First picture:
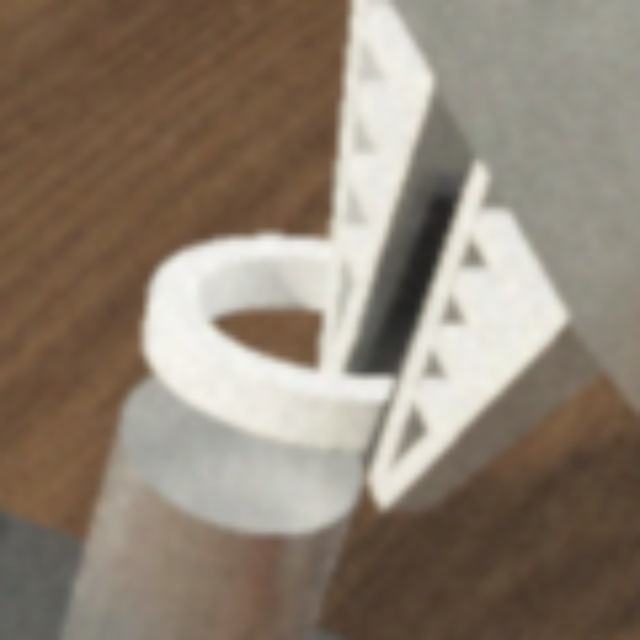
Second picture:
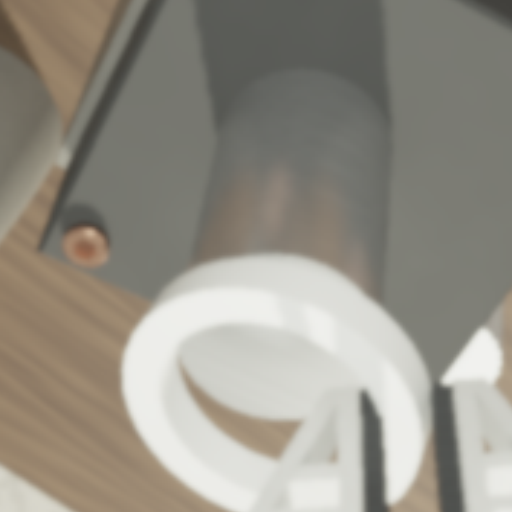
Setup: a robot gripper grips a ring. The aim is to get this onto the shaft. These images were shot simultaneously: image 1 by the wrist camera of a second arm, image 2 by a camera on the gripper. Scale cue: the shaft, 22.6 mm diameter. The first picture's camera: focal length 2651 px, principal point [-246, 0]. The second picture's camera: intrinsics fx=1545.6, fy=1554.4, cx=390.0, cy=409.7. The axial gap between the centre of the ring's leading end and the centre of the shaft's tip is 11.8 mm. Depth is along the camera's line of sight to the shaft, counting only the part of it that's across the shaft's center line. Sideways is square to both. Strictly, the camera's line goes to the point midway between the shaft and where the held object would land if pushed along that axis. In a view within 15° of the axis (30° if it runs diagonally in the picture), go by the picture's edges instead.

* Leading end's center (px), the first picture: [318, 365]
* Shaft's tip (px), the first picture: [241, 446]
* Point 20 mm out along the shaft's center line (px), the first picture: [293, 279]
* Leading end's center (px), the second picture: [286, 382]
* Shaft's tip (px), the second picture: [278, 340]
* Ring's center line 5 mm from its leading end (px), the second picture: [270, 414]
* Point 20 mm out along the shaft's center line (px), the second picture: [260, 464]
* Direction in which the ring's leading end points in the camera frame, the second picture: [0.26, -0.65, 0.72]
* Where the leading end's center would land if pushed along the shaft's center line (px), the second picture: [295, 312]
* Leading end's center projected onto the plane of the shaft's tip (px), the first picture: [286, 462]
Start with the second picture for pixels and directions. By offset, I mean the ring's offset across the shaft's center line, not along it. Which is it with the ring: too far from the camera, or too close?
Too close to the camera, 4.1 mm.
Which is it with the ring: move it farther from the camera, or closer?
Move it farther from the camera, 4.1 mm.
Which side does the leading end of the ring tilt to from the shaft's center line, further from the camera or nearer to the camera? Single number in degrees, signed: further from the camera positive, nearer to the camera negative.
-4
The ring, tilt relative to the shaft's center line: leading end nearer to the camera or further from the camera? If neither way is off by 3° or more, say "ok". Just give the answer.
Nearer
